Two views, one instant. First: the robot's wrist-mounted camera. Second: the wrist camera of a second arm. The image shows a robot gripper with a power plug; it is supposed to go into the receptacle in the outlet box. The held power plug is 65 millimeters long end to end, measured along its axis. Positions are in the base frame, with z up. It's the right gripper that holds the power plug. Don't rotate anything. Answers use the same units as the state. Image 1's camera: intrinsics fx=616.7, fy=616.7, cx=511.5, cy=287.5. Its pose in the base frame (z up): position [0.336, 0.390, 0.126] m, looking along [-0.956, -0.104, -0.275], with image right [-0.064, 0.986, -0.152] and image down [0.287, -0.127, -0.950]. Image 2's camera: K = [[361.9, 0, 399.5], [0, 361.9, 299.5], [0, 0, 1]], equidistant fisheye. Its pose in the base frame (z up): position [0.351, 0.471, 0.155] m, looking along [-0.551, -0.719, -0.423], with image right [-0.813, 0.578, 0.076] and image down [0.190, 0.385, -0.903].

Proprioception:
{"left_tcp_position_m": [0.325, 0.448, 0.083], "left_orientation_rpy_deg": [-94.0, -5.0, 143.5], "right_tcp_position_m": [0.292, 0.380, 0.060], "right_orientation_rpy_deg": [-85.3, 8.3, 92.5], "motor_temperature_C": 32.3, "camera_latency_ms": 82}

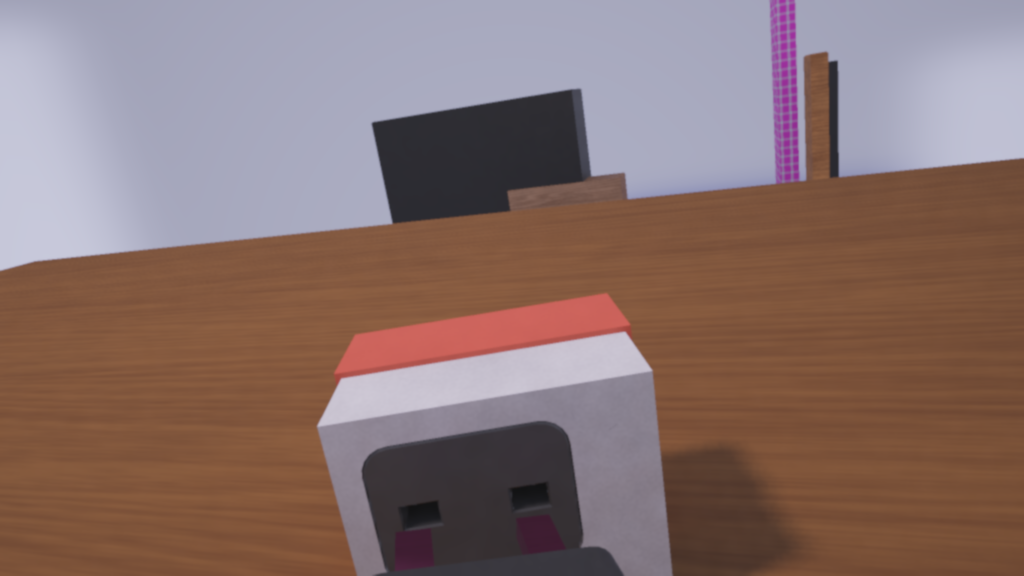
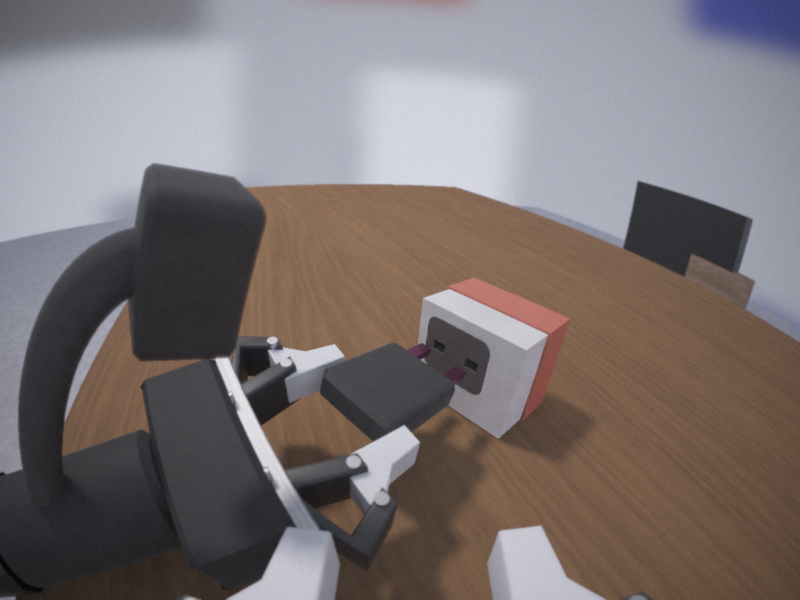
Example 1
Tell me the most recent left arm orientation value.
[-94.0, -5.0, 143.5]

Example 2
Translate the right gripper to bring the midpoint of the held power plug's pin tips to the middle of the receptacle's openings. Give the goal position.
[0.283, 0.379, 0.059]

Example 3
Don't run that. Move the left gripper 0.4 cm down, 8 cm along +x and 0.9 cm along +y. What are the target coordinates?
[0.405, 0.457, 0.079]
